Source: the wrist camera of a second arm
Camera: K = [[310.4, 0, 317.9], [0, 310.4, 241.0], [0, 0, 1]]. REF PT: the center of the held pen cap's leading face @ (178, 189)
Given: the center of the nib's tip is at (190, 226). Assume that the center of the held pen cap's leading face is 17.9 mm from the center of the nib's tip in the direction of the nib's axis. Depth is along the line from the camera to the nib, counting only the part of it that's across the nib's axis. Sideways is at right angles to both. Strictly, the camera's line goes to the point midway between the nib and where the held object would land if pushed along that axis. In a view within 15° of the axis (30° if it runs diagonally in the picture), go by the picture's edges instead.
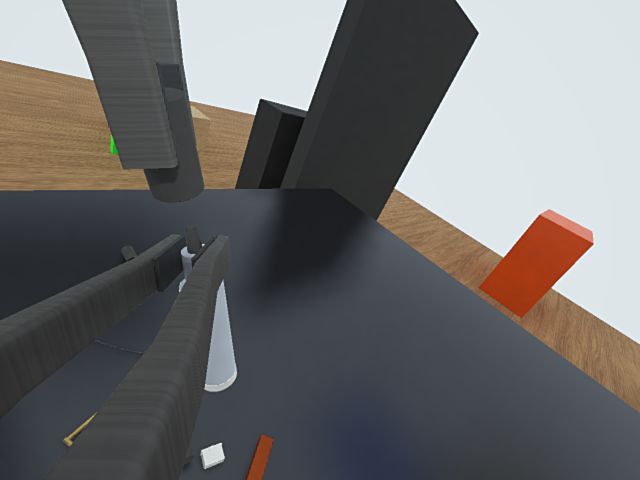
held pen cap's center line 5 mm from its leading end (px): (175, 176)
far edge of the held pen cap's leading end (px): (176, 178)
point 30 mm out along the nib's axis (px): (176, 150)
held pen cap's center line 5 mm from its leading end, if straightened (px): (176, 175)
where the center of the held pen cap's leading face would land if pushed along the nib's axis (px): (187, 234)
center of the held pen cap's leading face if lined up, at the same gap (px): (183, 183)
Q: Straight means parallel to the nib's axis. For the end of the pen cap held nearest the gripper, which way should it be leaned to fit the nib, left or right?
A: right
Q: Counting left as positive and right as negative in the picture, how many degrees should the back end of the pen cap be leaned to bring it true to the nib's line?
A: -4°
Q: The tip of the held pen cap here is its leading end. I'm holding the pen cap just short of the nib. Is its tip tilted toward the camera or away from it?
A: Away from the camera.
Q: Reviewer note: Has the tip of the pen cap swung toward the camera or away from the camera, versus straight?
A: The tip has swung 11° away from the camera.
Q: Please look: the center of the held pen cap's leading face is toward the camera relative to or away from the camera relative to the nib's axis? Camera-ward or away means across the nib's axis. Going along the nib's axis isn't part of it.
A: toward
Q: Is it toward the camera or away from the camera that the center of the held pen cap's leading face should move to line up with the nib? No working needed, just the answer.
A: away
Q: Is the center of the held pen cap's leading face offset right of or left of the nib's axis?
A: left
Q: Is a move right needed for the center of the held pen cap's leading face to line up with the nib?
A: yes
